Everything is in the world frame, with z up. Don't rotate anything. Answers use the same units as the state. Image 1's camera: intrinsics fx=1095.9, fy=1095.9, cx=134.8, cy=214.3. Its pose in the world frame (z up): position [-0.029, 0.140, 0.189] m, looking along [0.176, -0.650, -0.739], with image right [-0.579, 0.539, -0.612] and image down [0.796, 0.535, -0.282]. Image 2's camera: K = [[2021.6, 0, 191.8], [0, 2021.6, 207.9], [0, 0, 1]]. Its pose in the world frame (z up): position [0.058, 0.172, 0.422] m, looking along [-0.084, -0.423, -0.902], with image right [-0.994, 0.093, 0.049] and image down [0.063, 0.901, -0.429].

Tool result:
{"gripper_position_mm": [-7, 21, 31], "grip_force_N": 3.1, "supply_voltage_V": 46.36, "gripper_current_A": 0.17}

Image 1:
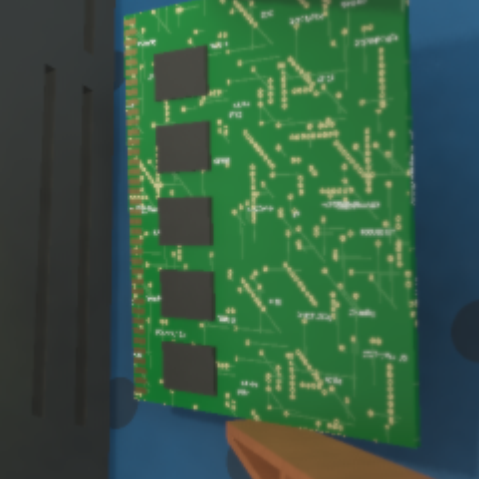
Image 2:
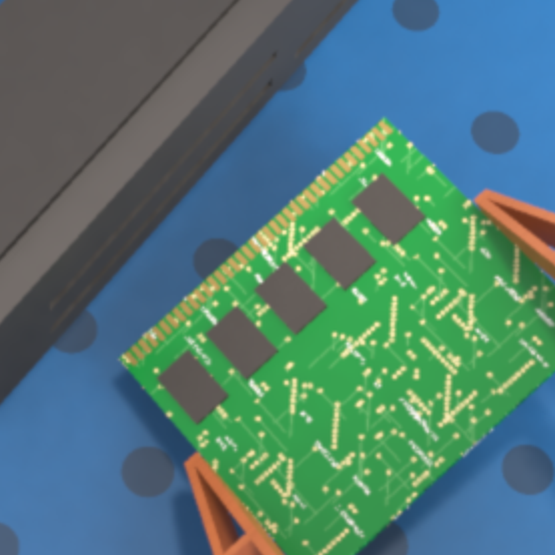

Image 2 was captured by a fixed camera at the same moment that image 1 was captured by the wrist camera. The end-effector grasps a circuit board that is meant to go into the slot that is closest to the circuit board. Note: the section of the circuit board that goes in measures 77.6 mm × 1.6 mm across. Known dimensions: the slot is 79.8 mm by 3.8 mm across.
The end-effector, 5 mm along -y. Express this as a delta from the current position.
[0, -5, 0]
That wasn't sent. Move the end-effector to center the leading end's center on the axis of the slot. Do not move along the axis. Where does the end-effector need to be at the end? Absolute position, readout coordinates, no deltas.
[-7, 21, 31]
